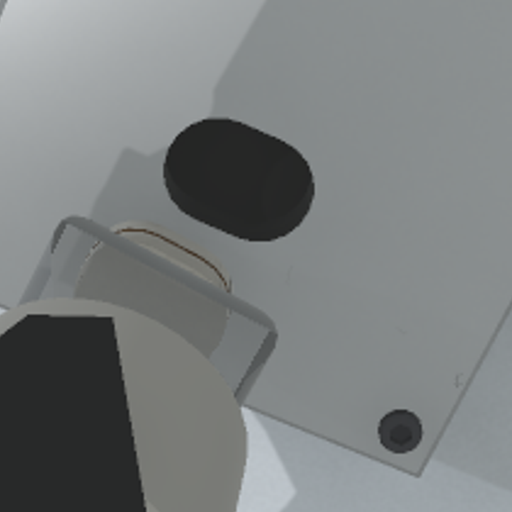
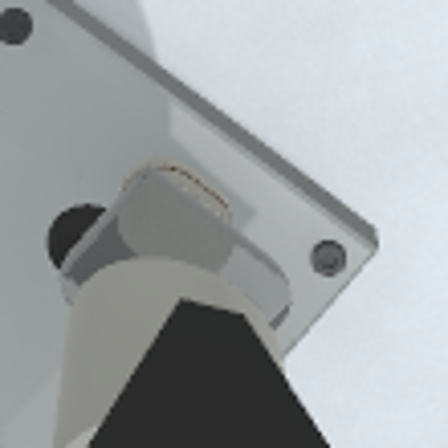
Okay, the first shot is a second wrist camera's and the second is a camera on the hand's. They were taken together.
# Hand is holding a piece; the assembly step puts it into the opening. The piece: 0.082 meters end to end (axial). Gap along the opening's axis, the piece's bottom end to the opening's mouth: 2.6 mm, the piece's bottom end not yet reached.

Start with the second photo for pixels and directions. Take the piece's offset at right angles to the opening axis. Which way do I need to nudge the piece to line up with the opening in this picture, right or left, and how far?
Left, 8.6 mm
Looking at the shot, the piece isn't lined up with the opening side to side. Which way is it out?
Right
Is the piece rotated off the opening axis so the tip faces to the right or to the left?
left
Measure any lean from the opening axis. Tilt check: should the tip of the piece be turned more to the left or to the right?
right
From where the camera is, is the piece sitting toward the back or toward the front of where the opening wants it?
front
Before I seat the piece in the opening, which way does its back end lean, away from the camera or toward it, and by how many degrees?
Away from the camera, by 4 degrees.
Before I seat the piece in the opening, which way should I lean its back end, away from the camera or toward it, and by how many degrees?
Toward the camera, by 4 degrees.
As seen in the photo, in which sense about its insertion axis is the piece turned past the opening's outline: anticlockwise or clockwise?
clockwise
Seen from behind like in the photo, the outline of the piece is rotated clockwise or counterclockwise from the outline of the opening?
clockwise
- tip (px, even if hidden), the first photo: [161, 280]
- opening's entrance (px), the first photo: [239, 180]
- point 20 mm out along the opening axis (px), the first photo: [240, 238]
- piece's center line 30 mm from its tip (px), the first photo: [126, 364]
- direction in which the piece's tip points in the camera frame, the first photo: [0.07, -0.39, 0.92]
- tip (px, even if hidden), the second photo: [175, 204]
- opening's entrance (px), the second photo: [102, 254]
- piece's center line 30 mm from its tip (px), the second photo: [176, 294]
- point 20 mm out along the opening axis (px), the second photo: [86, 303]
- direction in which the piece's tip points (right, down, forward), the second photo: [-0.09, -0.53, 0.84]
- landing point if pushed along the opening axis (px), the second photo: [177, 198]
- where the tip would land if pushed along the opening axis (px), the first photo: [161, 272]
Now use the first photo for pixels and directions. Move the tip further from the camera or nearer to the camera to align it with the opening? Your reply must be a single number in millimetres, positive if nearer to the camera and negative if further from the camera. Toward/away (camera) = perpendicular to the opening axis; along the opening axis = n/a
+11.8
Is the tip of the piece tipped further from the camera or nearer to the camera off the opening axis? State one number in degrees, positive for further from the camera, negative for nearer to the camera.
+4
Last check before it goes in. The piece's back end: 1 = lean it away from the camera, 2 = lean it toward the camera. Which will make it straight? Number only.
1
